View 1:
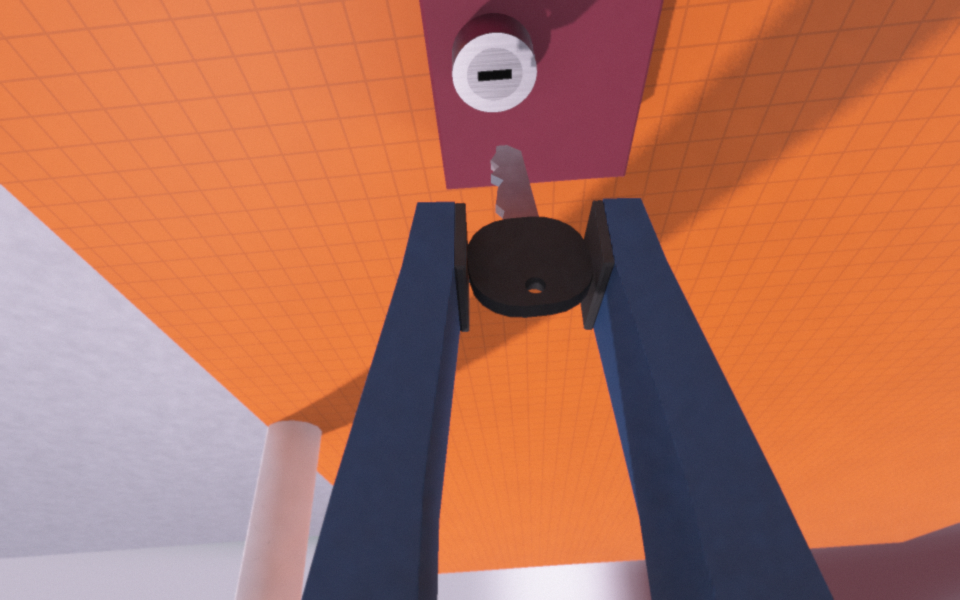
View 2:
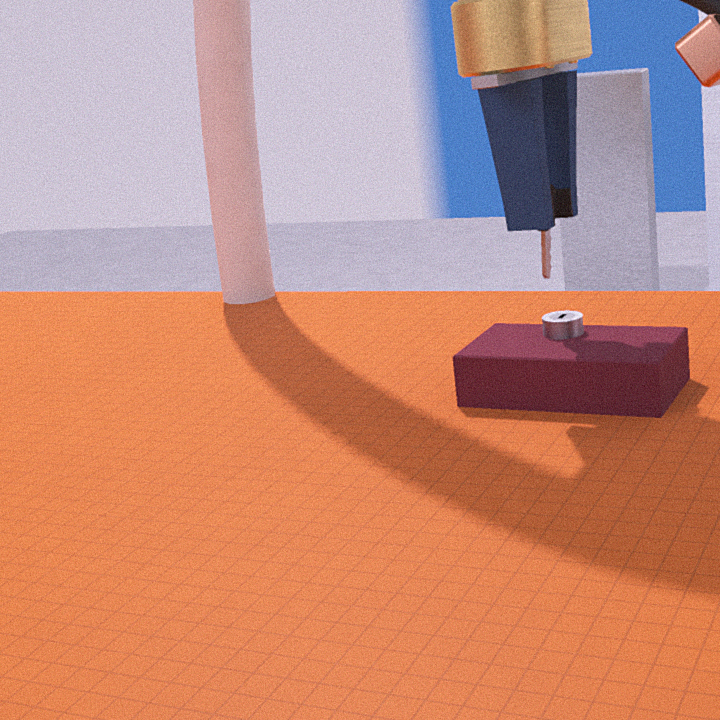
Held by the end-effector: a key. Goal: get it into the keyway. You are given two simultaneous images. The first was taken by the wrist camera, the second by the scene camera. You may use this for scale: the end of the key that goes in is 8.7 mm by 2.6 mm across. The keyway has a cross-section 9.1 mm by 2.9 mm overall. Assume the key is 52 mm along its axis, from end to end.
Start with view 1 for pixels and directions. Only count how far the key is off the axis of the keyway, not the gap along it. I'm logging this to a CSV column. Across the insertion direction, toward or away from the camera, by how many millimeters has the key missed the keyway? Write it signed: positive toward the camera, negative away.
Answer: -7

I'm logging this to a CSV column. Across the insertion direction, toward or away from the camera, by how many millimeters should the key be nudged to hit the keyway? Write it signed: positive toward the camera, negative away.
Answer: 7

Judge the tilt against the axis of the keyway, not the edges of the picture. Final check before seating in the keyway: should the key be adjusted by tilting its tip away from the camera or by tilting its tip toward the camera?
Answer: It should be adjusted by tilting its tip 4° toward the camera.

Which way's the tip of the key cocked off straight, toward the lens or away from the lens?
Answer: Away

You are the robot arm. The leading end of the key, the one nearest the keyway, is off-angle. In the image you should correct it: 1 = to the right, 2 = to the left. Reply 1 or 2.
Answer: 1
